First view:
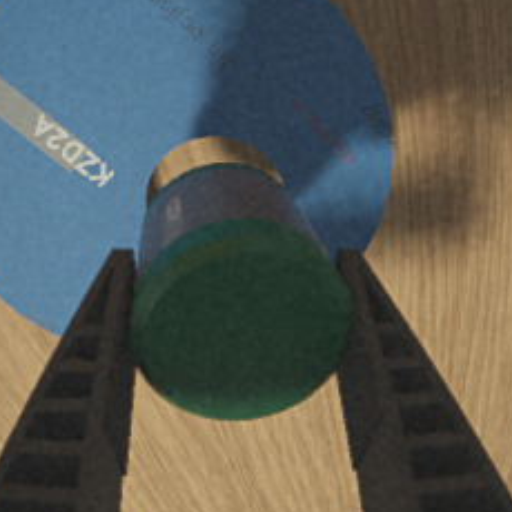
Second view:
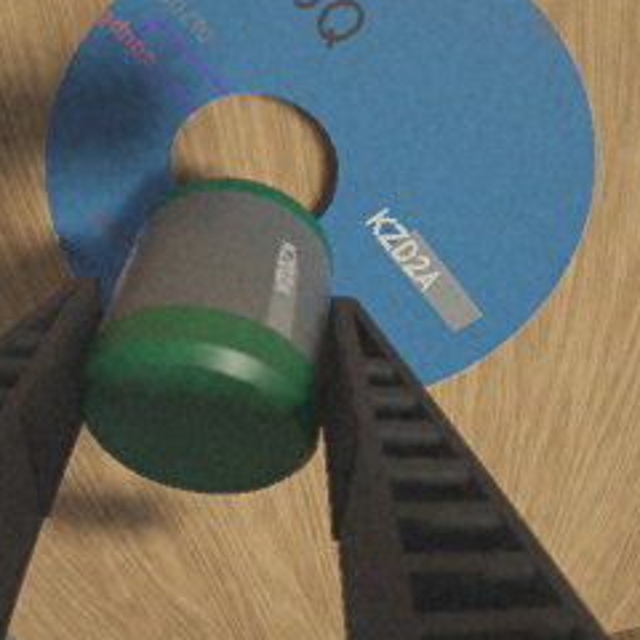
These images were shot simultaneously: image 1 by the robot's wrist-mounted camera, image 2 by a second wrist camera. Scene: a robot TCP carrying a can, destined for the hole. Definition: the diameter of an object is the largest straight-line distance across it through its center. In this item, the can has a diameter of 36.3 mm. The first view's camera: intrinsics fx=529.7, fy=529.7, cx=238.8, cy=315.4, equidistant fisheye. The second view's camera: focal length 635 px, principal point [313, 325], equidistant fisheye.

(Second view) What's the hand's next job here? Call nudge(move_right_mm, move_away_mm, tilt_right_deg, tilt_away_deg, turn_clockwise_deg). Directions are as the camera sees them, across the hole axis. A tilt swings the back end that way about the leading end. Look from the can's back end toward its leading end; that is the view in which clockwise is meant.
nudge(1.1, -4.2, 4, -6, 0)
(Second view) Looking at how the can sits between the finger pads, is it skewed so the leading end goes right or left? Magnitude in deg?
right, 4°
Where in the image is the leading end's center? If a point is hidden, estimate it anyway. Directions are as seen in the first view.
[221, 237]
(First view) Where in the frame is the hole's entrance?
[215, 202]
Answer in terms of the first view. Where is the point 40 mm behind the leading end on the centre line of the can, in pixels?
[244, 339]
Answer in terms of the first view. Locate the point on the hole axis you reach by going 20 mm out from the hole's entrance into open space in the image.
[215, 240]
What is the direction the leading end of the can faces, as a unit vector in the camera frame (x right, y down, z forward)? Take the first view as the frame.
[-0.12, -0.53, 0.84]
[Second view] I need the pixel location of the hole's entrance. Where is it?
[252, 174]
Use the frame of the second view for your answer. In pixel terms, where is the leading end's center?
[235, 253]
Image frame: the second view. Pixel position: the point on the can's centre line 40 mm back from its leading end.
[194, 426]
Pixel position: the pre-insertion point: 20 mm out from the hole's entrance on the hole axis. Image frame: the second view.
[246, 219]
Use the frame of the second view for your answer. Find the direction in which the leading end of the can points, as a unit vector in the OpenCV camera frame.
[0.06, -0.70, 0.71]
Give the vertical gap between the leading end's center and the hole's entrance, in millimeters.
26 mm
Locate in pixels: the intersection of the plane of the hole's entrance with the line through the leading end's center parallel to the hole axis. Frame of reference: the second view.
[245, 190]
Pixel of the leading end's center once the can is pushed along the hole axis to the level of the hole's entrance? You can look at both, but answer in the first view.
[220, 188]
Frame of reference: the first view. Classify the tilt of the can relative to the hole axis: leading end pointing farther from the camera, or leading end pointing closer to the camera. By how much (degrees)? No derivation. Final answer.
farther, 6°
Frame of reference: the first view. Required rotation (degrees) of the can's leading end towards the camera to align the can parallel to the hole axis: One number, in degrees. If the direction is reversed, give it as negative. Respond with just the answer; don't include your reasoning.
6
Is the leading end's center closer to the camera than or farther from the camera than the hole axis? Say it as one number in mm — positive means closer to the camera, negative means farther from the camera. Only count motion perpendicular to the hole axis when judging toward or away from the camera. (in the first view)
4
